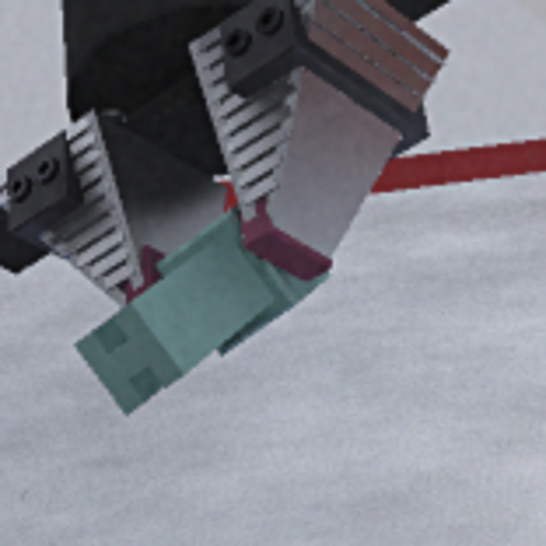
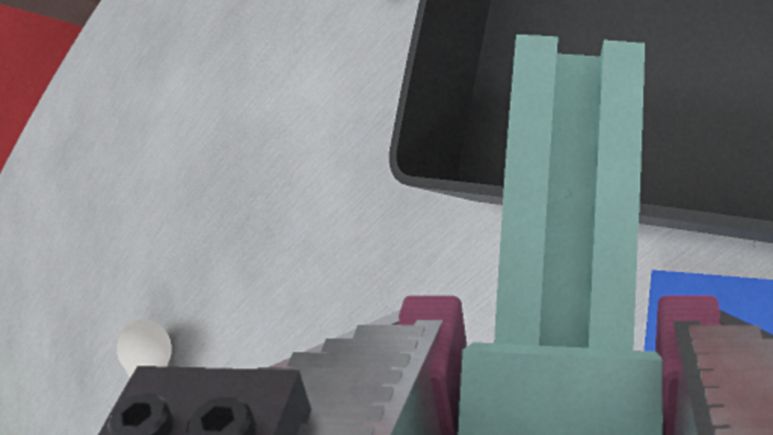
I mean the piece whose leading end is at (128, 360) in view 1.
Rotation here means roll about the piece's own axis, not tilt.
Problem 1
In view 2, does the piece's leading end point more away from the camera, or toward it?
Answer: away
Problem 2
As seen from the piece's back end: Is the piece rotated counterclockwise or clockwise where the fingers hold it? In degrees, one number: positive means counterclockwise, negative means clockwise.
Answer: -5
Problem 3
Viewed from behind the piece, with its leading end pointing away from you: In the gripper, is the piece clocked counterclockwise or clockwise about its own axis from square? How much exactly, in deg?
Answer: clockwise, 5°
